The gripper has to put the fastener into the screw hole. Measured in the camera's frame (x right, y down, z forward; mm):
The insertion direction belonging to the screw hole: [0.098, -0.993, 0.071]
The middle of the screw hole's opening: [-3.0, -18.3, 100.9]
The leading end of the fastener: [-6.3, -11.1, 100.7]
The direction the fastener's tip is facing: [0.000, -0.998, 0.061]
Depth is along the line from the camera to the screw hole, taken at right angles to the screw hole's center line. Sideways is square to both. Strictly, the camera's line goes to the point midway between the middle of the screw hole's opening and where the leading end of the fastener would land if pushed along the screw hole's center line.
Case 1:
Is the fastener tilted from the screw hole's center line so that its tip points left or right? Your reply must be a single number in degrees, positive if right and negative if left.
-5.7
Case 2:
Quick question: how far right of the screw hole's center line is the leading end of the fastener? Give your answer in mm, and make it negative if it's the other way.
-2.5
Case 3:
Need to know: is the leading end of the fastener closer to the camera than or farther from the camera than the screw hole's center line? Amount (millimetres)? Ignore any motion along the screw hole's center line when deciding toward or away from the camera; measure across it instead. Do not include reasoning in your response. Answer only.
0.4 mm farther
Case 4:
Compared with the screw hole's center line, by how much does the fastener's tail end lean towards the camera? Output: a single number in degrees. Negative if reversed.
-0.2
